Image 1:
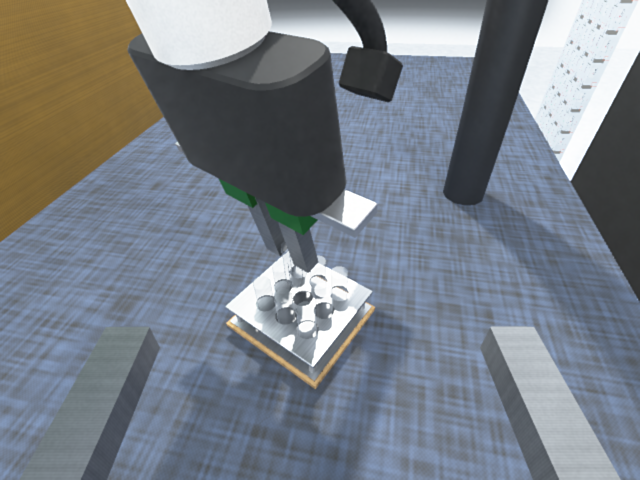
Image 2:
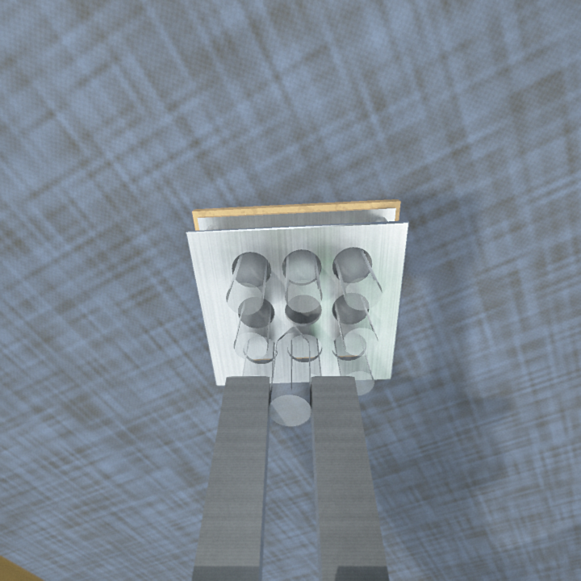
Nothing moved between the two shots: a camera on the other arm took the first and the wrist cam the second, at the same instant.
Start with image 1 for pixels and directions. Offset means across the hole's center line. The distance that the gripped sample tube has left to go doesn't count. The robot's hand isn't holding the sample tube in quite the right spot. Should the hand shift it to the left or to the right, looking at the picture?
It should shift it to the right.
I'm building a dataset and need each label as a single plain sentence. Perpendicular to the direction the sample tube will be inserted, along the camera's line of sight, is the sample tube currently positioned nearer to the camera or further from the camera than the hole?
It is positioned further from the camera.
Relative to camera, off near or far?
Far
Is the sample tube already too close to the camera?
No
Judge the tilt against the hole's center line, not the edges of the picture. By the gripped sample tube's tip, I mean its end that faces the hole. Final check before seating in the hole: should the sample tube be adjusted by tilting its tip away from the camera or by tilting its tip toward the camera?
It should be adjusted by tilting its tip 2° away from the camera.
